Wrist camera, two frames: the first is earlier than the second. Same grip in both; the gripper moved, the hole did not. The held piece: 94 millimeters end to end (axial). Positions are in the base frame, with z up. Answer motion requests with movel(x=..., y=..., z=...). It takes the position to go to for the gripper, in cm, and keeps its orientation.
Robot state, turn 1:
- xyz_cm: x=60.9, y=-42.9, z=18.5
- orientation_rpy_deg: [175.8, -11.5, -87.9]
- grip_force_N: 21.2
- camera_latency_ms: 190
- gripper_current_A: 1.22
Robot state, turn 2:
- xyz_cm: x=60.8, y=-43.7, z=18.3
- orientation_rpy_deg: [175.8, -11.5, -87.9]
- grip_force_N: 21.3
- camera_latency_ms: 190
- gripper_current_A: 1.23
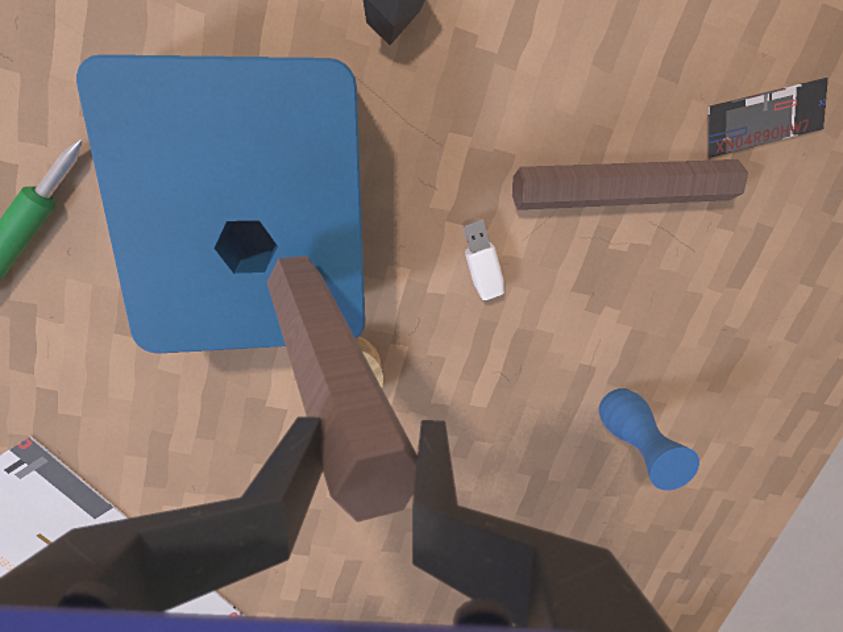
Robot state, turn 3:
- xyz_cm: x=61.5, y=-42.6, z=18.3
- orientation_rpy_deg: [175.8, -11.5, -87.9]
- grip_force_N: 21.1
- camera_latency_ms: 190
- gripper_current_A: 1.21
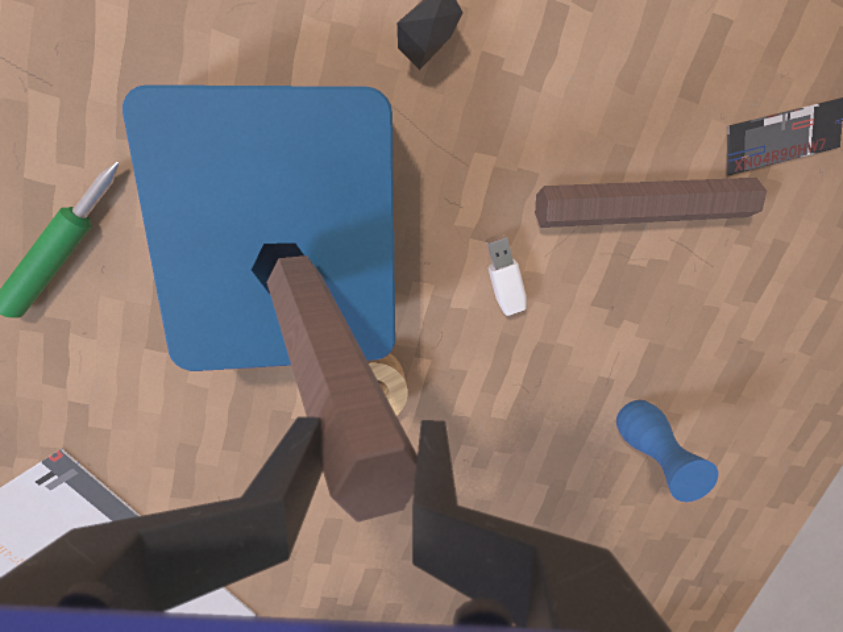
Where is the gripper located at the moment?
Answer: x=61.5, y=-42.6, z=18.3

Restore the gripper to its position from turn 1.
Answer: movel(x=60.9, y=-42.9, z=18.5)

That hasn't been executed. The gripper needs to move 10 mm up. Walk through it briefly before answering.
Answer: Now at x=61.5, y=-42.6, z=18.3
Move by x=0.0, y=0.0, z=1.0
x: 61.5 + 0.0 = 61.5
y: -42.6 + 0.0 = -42.6
z: 18.3 + 1.0 = 19.3
So: movel(x=61.5, y=-42.6, z=19.3)
